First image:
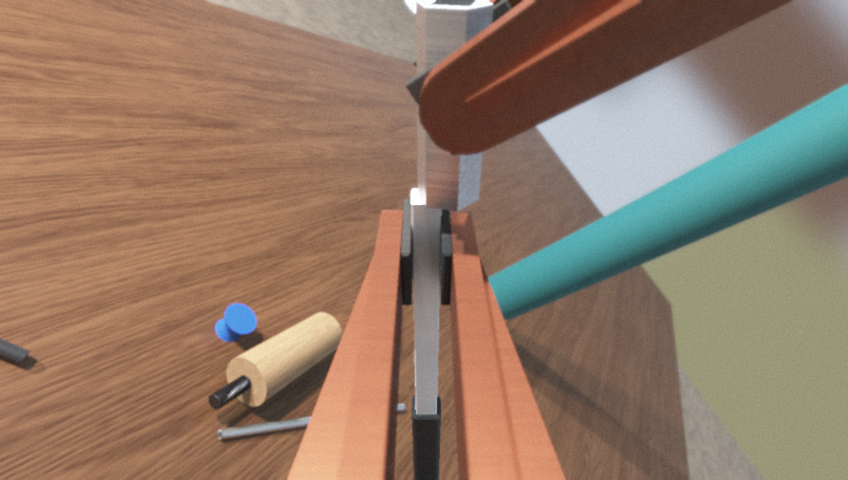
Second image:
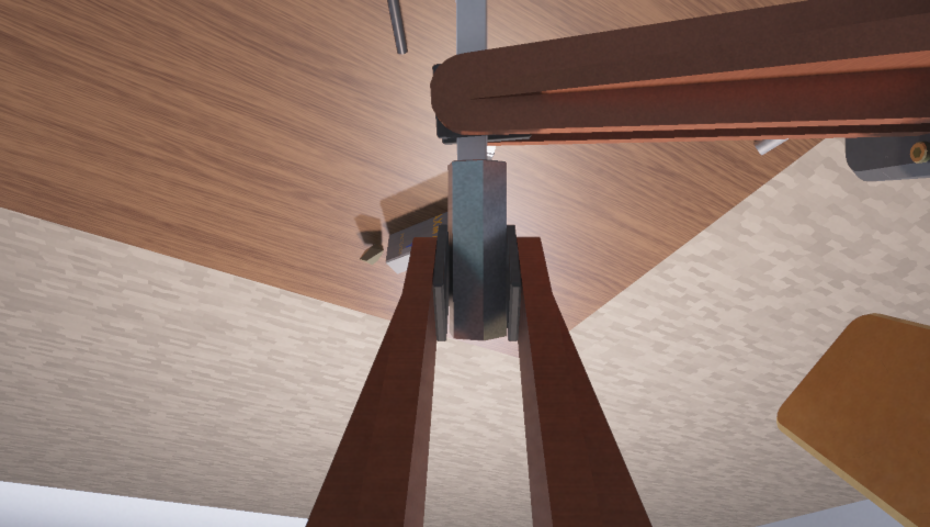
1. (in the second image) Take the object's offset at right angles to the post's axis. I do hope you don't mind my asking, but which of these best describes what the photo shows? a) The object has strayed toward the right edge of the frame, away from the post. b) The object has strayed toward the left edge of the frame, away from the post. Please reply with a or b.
a
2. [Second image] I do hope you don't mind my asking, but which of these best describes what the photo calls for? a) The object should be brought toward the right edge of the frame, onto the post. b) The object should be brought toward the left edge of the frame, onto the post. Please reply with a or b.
b
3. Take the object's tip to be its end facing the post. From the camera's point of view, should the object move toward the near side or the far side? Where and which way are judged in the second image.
Toward the far side.
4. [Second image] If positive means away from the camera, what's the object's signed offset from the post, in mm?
-5 mm
